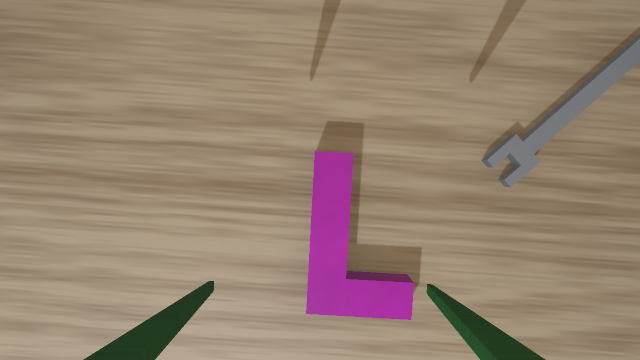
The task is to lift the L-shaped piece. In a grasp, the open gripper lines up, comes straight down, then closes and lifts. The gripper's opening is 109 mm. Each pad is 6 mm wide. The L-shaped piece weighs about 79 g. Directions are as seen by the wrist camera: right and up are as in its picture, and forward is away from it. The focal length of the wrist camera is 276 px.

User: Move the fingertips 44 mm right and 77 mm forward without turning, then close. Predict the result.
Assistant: It's held firmly, and lifts cleanly.

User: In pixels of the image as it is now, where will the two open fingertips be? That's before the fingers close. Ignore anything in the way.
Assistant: [307, 248] and [444, 250]

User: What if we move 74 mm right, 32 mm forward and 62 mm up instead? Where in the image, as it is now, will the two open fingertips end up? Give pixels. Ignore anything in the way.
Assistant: [351, 168] and [525, 170]

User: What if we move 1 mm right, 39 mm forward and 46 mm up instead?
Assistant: [238, 192] and [405, 194]

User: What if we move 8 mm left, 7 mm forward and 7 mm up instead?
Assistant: [204, 267] and [406, 270]

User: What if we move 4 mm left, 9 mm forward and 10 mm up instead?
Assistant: [212, 260] and [412, 263]

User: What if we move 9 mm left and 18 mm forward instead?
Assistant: [210, 273] and [398, 276]

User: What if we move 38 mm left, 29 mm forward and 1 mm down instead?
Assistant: [171, 269] and [347, 272]

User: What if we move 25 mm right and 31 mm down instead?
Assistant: [263, 346] and [476, 350]

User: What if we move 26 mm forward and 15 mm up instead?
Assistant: [230, 244] and [410, 246]
